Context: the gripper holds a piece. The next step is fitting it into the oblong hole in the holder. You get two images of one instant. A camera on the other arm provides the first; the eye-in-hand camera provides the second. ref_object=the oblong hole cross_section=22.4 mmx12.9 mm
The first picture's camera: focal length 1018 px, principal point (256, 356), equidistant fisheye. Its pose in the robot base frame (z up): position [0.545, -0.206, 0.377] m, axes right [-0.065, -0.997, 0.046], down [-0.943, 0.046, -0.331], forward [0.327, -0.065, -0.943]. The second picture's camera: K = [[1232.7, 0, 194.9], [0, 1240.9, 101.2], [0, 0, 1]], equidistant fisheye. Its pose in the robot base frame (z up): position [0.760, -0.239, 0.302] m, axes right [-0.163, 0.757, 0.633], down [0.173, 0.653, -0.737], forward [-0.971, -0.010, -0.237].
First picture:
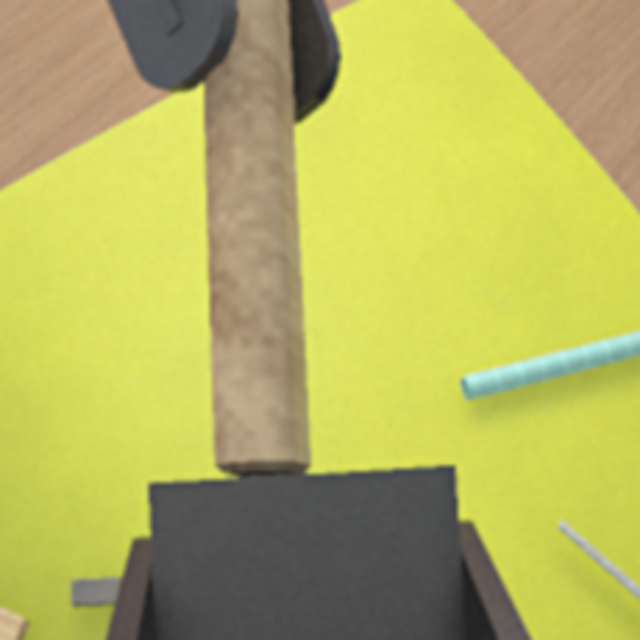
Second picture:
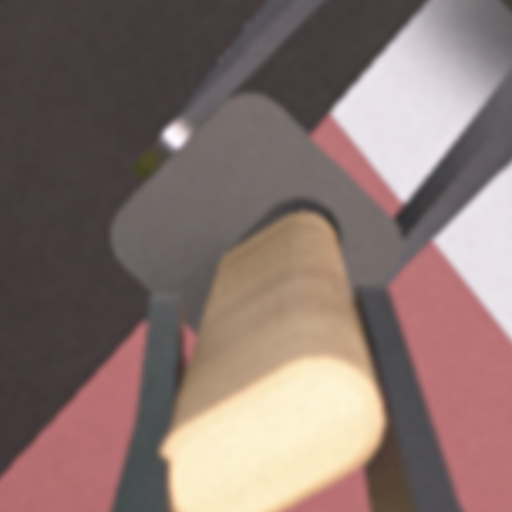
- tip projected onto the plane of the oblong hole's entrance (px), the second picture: (276, 260)
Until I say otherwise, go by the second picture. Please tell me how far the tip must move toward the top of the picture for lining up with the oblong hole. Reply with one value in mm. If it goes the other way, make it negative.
-0.2
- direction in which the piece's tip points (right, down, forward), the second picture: [0.07, -0.04, 1.00]
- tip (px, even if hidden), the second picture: (276, 261)
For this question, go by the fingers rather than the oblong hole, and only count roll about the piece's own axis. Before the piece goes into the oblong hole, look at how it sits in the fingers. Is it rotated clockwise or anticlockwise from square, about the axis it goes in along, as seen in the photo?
It's rotated anticlockwise from square.
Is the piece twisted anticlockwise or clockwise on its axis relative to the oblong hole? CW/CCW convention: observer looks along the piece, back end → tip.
clockwise
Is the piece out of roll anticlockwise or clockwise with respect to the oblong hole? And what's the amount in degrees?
clockwise, 14°
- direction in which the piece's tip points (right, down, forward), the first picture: [0.04, 0.98, -0.17]
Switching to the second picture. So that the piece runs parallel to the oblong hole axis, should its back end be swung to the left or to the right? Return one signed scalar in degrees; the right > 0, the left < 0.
2
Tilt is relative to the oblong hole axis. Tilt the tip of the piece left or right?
Left
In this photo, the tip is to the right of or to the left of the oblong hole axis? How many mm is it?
left, 0.3 mm
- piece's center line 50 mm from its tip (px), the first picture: (250, 121)
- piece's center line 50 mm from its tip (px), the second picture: (274, 332)
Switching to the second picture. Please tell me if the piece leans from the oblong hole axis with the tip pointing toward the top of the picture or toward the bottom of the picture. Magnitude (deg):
up, 1°
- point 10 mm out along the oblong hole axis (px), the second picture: (280, 271)
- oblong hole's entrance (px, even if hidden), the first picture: (262, 478)
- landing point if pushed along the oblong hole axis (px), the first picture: (265, 478)
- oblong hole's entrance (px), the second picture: (278, 261)
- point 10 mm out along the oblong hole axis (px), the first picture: (258, 403)
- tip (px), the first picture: (265, 474)
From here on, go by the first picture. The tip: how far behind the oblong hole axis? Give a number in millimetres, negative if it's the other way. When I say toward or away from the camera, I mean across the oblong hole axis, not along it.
0.1
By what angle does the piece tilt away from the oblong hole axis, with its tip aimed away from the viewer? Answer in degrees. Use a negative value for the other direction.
-2
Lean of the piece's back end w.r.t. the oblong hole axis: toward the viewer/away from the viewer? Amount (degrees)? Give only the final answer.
away, 2°
